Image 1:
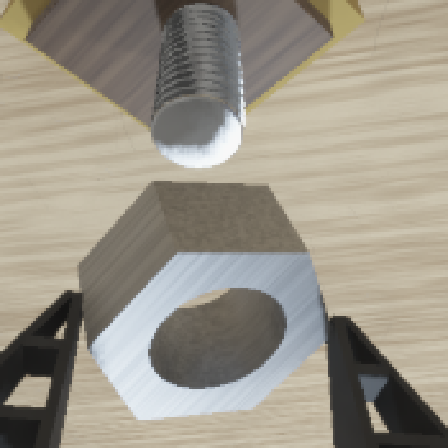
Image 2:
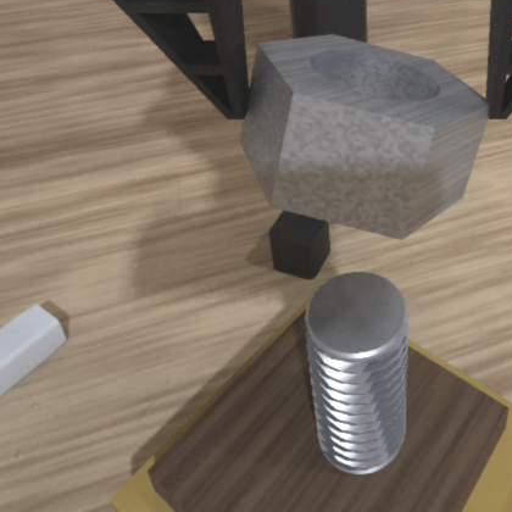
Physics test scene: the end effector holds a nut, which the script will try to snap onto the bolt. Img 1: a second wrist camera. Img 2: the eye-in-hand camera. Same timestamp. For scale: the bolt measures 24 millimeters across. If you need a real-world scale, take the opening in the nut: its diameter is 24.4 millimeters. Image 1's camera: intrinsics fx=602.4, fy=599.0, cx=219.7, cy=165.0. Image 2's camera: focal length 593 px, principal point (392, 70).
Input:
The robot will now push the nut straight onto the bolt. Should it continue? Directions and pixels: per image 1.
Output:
Not yet. Tilt the nut's rear end 15 deg left and 11 deg farther from the camera, pivoting on its leading end. Then guide it straight on.
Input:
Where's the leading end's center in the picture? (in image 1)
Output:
(191, 263)
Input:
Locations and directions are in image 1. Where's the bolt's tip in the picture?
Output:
(197, 135)
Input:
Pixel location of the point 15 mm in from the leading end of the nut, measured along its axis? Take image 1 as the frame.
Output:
(211, 318)
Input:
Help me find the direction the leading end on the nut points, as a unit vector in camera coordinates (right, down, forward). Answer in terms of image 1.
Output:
[-0.27, -0.52, 0.81]
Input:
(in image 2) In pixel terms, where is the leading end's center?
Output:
(350, 171)
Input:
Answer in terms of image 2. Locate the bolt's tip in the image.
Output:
(356, 309)
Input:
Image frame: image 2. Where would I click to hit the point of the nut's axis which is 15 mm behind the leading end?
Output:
(368, 100)
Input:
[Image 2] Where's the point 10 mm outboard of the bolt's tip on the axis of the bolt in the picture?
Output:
(355, 278)
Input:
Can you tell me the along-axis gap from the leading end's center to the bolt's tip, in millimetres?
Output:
39.8
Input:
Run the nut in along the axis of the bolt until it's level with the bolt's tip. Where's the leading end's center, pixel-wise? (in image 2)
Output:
(356, 309)
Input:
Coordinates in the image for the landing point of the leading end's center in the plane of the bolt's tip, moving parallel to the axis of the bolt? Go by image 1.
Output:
(197, 135)
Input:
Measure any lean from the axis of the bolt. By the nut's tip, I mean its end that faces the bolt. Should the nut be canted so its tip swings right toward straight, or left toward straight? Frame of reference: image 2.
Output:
Right
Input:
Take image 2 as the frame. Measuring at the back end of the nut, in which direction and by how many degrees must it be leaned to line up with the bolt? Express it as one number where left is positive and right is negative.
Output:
+15°
